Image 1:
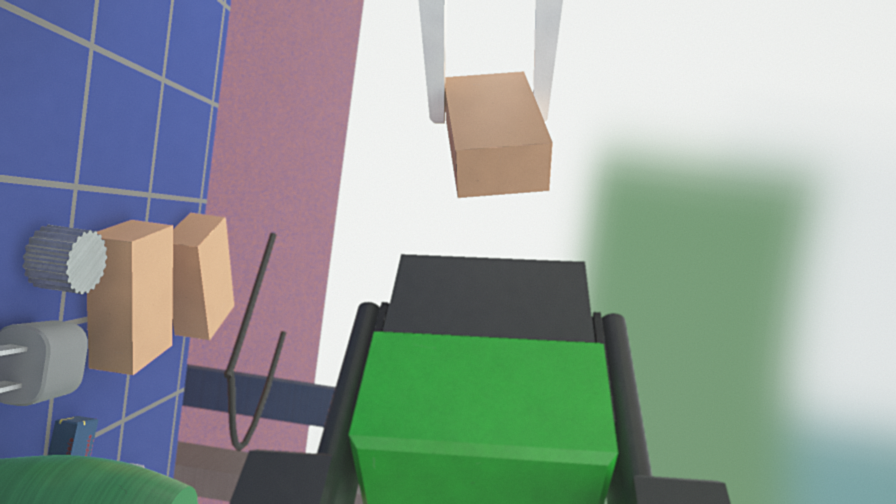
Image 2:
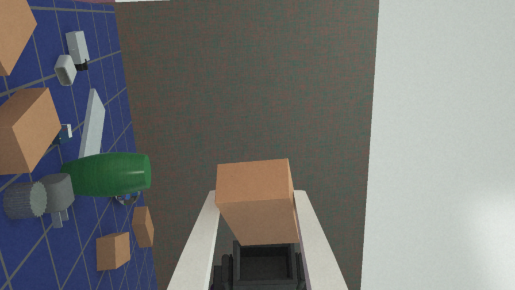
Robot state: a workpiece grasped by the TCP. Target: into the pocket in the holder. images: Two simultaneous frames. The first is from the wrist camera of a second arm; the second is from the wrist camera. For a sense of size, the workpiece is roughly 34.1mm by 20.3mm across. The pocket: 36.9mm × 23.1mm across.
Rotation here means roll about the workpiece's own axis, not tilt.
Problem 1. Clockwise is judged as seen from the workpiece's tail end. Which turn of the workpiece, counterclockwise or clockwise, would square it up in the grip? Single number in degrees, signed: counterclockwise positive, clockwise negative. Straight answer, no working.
0
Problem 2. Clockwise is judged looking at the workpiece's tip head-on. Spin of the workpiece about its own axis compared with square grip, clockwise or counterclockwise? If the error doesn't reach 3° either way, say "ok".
ok
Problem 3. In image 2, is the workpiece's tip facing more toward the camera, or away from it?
away
